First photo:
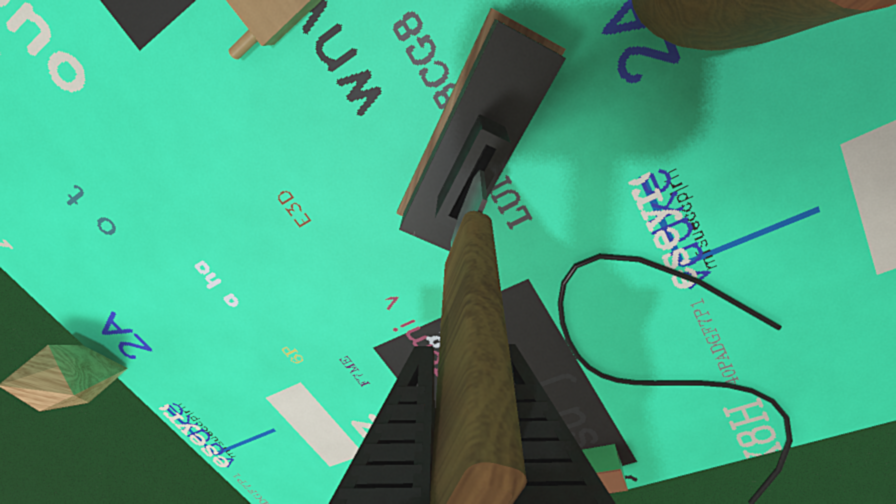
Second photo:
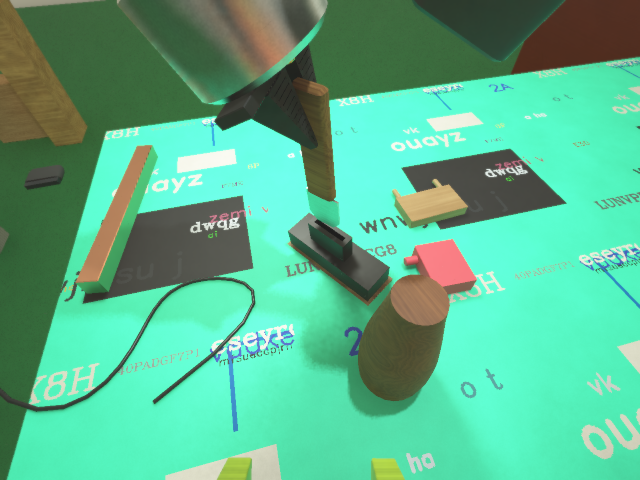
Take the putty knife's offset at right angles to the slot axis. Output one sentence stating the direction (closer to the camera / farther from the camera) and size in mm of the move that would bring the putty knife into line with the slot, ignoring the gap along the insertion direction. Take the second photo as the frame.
Move it 2.8 mm closer to the camera.
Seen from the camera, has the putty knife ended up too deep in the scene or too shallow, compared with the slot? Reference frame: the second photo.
Too deep
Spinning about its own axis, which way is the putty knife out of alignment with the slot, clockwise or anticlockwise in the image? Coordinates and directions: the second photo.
It's out anticlockwise.
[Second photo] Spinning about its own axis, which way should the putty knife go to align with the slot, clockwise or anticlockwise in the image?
It should go clockwise.
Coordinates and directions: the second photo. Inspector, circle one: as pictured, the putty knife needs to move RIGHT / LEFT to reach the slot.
Right
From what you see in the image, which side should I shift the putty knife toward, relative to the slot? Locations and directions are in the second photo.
The right
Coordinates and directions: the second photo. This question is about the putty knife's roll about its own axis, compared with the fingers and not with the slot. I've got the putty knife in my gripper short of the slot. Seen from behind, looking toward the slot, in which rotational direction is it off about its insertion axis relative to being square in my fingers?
Clockwise
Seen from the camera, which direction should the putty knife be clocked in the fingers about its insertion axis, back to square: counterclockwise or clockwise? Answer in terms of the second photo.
counterclockwise
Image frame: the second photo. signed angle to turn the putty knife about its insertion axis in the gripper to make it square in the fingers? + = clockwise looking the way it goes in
-21°
